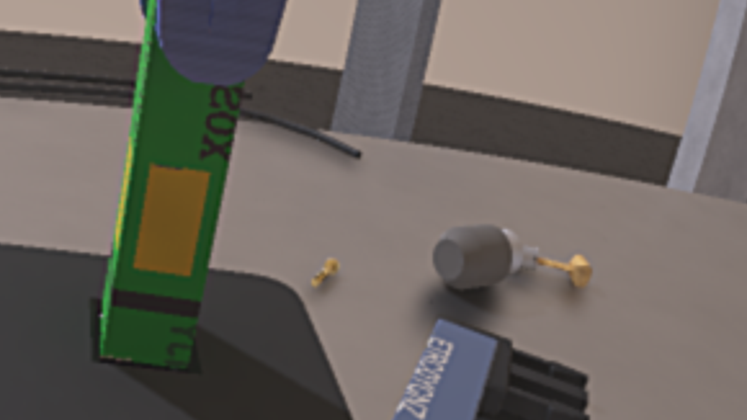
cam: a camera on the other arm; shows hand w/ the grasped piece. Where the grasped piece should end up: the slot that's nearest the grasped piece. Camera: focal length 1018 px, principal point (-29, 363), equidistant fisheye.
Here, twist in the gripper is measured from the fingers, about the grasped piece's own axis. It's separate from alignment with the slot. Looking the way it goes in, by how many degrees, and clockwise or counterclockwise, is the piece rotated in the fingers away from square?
It's rotated 5° clockwise away from square.

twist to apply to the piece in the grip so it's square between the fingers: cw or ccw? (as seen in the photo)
ccw
